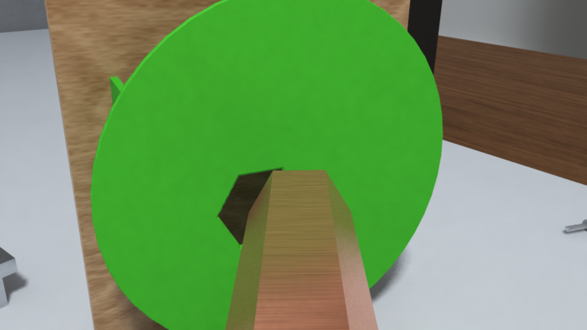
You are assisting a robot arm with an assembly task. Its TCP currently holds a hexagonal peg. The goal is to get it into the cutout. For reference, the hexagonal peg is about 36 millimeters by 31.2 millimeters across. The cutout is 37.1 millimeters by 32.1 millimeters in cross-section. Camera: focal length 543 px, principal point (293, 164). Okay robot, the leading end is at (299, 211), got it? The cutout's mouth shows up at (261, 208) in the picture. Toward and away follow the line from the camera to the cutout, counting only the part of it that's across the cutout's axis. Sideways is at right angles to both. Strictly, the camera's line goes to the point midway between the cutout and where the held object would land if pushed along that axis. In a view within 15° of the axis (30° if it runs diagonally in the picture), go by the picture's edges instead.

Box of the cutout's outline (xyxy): [221, 170, 299, 245]
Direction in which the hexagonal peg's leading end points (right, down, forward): [0.01, -0.33, 0.94]
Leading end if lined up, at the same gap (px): (298, 247)
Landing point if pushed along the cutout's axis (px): (261, 176)
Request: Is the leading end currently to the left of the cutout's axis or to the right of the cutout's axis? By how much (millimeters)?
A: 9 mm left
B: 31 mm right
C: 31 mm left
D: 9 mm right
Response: D
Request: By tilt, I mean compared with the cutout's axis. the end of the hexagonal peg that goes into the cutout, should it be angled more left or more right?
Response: left
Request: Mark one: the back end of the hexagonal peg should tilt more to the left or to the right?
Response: right
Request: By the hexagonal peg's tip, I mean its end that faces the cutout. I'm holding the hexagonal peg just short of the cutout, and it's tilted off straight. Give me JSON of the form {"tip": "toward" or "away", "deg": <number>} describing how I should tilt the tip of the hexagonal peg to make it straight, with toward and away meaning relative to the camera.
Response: {"tip": "toward", "deg": 20}
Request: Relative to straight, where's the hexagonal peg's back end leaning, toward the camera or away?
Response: It's leaning toward the camera.
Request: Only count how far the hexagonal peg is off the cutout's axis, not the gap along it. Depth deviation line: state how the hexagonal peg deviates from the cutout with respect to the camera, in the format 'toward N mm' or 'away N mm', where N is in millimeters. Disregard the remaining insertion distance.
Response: toward 11 mm
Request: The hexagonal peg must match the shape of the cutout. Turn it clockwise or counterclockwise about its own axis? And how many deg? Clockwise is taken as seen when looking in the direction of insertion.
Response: 1° clockwise
